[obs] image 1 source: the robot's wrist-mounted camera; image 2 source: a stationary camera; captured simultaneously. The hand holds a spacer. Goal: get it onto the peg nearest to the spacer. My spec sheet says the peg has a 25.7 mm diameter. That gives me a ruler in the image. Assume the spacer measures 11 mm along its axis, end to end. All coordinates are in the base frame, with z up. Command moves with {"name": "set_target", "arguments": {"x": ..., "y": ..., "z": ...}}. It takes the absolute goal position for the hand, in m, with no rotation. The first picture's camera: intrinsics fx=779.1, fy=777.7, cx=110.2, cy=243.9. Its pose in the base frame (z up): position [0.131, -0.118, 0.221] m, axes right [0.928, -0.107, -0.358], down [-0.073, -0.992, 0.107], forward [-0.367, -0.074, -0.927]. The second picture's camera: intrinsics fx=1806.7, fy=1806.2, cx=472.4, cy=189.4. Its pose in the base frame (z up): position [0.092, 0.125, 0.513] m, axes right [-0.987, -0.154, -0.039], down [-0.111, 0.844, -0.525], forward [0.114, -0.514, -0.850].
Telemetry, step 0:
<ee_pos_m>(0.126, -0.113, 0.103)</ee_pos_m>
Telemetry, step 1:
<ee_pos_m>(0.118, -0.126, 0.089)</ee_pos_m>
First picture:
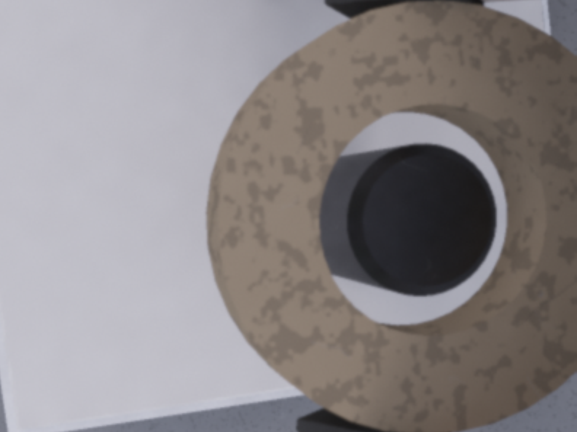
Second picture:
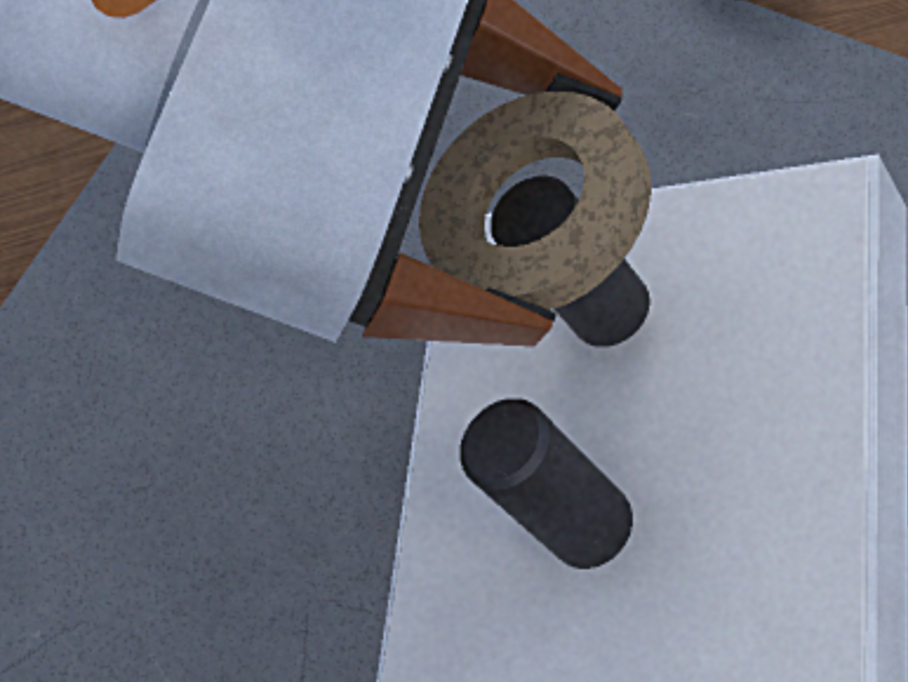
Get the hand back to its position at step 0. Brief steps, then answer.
Now at (0.118, -0.126, 0.089)
Move by (0.008, 0.013, 0.014)
x: 0.118 + 0.008 = 0.126
y: -0.126 + 0.013 = -0.113
z: 0.089 + 0.014 = 0.103
=> {"name": "set_target", "arguments": {"x": 0.126, "y": -0.113, "z": 0.103}}
